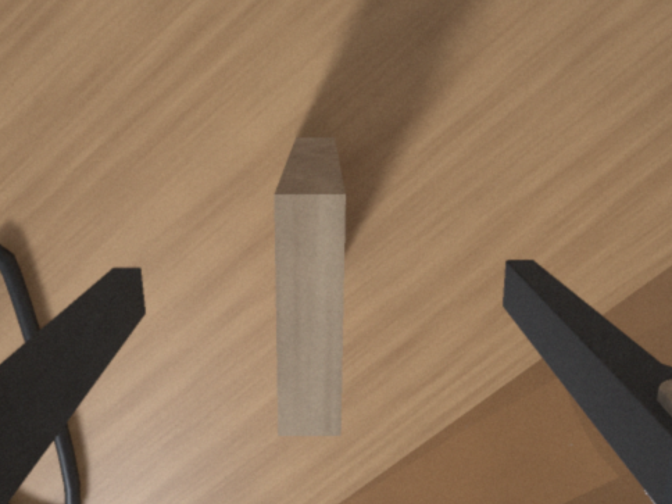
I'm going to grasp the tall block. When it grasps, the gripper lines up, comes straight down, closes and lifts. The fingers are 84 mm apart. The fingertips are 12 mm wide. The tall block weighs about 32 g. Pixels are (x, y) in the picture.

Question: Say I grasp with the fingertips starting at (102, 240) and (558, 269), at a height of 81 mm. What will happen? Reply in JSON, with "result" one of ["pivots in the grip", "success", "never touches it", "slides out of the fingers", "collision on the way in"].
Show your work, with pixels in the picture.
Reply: Way in: clear.
Between the pads: nothing. They close 4 mm short of it.
Answer: {"result": "never touches it"}
